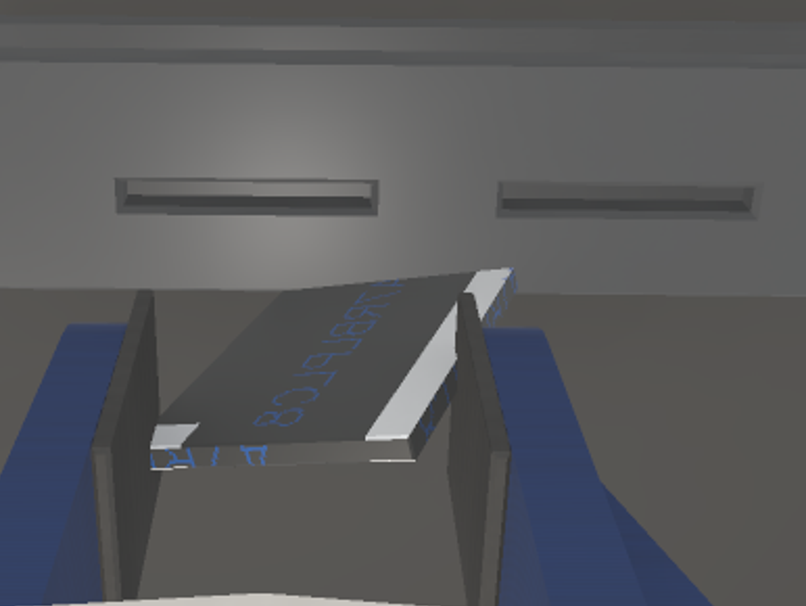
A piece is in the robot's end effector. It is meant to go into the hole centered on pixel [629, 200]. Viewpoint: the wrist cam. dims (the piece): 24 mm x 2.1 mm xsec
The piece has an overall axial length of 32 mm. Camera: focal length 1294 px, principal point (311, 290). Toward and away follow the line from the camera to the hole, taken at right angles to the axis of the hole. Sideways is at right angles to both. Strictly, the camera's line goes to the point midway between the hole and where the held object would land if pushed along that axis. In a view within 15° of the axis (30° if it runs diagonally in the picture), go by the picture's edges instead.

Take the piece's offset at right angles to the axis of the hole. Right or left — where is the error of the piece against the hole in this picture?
Left

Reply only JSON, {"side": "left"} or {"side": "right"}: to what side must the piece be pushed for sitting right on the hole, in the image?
{"side": "right"}

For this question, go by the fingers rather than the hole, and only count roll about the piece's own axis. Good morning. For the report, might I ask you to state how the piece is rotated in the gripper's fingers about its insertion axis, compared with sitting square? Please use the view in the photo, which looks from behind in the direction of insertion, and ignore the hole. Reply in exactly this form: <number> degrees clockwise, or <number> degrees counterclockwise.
15.6 degrees counterclockwise

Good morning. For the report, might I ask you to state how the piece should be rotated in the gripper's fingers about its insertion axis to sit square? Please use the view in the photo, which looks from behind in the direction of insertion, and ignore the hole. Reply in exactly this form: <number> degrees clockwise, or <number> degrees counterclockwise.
15.6 degrees clockwise

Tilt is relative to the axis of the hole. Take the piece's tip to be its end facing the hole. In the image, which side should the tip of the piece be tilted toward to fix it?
Left

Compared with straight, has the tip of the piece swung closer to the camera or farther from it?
farther

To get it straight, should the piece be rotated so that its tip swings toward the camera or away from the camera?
Toward the camera

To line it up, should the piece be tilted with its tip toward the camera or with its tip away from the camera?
Tilt it 8.1° with its tip toward the camera.

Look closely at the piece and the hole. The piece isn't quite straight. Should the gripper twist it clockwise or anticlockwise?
clockwise
